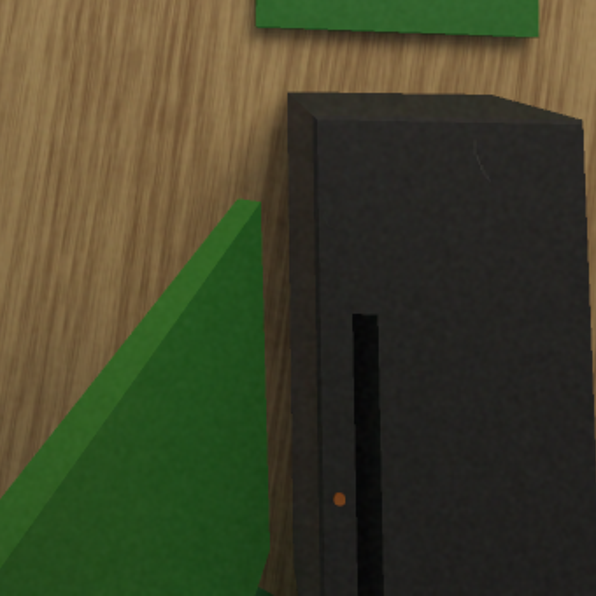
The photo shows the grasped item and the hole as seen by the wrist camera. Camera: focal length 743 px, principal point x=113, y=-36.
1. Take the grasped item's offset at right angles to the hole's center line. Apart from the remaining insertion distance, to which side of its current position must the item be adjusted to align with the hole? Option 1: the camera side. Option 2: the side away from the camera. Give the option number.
2
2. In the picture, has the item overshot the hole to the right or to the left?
It has overshot to the left.
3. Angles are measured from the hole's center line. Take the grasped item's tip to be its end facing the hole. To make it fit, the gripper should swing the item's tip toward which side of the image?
Left
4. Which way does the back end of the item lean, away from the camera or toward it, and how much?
Away from the camera, 4 degrees.
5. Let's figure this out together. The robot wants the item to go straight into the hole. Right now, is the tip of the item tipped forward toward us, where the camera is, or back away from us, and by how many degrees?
Forward toward us, 4 degrees.
